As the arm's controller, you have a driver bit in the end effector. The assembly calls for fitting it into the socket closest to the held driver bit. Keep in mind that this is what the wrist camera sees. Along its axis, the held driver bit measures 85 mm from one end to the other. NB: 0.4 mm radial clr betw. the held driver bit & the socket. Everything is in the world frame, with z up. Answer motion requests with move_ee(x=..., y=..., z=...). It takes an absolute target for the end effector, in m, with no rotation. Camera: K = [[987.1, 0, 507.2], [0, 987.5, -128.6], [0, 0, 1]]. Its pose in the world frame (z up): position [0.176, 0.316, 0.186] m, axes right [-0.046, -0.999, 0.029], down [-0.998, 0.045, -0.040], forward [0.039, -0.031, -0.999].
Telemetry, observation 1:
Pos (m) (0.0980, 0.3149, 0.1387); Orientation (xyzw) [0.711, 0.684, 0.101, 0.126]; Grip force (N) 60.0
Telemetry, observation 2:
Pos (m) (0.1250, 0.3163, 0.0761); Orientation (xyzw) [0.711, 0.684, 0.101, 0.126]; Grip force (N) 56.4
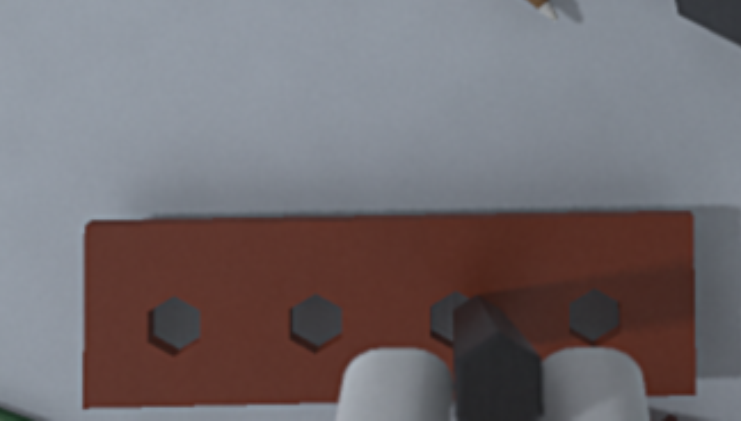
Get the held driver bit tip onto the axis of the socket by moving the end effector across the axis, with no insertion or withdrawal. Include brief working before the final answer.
Now at (0.1250, 0.3163, 0.0761)
Move by (0.0001, 0.0036, 0.0000)
x: 0.1250 + 0.0001 = 0.1251
y: 0.3163 + 0.0036 = 0.3199
z: 0.0761 + 0.0000 = 0.0761
So: move_ee(x=0.1251, y=0.3199, z=0.0761)

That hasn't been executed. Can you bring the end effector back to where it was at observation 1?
move_ee(x=0.0980, y=0.3149, z=0.1387)

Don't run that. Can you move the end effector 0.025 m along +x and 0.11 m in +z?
move_ee(x=0.1500, y=0.3163, z=0.1861)
